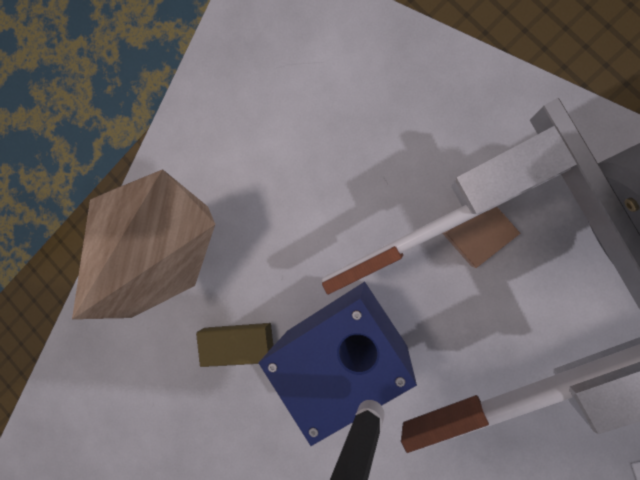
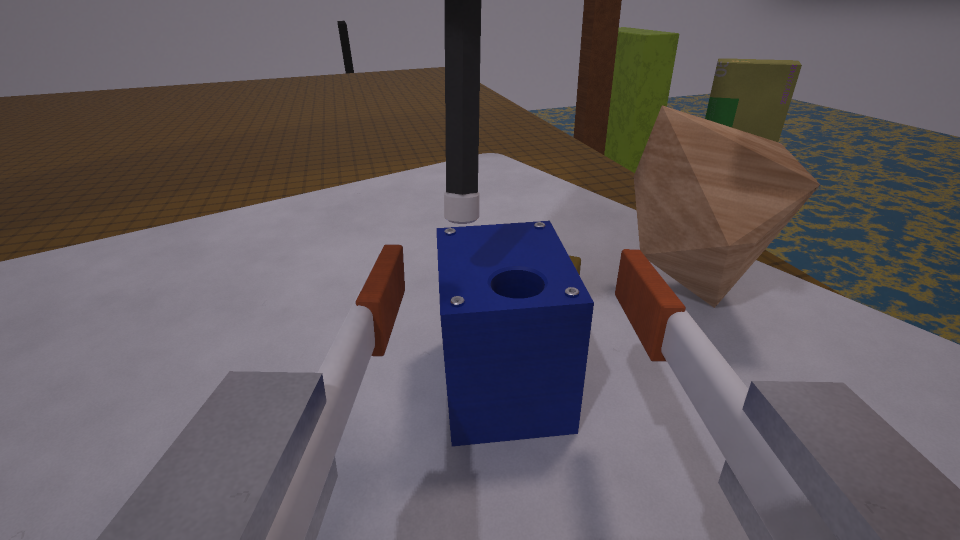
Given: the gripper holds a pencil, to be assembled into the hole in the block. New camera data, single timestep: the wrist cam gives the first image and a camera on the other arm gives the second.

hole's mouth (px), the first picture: x=358, y=353
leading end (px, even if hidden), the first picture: x=371, y=411
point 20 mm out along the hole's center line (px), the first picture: x=355, y=369
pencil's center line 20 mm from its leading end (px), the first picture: x=362, y=438
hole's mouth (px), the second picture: x=517, y=281
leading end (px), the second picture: x=461, y=219
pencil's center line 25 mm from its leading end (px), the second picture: x=462, y=136
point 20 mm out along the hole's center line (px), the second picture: x=518, y=227
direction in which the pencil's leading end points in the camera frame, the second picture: [-0.02, 0.92, 0.40]
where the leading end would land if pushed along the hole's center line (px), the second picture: x=464, y=280
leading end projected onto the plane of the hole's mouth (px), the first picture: x=372, y=389
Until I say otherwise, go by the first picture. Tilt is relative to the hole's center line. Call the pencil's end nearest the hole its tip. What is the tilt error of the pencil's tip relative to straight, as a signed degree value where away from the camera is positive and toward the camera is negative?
-2°
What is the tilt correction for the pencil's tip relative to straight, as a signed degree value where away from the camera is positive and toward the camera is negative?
+2°
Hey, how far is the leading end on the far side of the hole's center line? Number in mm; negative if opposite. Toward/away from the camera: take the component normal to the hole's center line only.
16
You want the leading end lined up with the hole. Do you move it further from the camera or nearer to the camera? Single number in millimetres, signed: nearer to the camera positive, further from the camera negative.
16
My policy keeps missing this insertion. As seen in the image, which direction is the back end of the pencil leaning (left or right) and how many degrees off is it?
Left, 8 degrees
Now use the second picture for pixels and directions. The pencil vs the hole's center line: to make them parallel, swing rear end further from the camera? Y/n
no
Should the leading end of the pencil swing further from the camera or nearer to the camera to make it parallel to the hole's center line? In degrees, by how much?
8 degrees further
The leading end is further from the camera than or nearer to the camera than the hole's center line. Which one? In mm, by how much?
1 mm further
